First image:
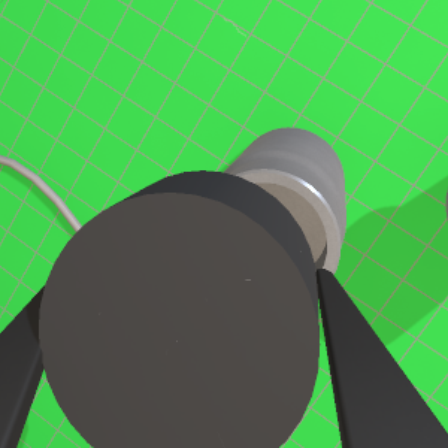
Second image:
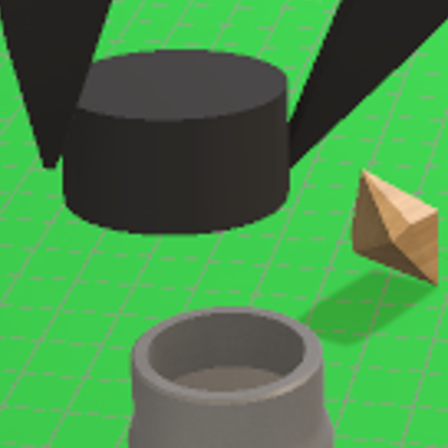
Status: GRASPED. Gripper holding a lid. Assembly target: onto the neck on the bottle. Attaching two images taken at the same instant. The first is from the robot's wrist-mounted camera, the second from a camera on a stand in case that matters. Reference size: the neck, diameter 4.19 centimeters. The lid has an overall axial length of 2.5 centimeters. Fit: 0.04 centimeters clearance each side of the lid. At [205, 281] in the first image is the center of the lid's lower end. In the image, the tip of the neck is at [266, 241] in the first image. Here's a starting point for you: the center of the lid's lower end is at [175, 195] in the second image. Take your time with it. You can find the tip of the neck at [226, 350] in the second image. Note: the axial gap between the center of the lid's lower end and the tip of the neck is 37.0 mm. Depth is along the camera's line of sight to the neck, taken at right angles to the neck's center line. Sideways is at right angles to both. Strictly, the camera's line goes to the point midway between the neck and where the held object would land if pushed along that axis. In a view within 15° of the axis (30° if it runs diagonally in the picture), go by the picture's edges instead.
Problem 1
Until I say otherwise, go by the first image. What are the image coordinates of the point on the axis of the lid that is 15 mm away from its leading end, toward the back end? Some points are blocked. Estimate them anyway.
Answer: [188, 311]
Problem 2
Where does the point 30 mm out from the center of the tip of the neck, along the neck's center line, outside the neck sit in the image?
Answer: [247, 291]
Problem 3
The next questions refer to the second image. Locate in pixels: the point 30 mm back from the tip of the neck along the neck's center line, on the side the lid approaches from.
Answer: [219, 227]
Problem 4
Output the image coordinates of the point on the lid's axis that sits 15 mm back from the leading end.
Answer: [174, 128]
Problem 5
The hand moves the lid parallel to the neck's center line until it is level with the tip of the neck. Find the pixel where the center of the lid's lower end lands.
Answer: [184, 347]
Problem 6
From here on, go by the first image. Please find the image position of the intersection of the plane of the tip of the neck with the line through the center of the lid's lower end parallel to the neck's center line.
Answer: [239, 223]
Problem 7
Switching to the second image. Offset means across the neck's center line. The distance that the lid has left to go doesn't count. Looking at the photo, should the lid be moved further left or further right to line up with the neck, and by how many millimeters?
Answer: Further right, 9 mm
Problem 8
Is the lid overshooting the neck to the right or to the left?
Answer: left
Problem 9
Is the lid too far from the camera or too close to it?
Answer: Too far from the camera, by 2 mm.
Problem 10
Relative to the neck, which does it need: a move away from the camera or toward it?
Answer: toward
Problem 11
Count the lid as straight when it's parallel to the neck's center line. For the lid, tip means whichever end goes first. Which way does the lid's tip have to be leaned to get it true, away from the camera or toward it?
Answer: Away
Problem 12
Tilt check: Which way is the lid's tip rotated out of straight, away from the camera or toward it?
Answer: The tip is rotated 6° toward the camera.
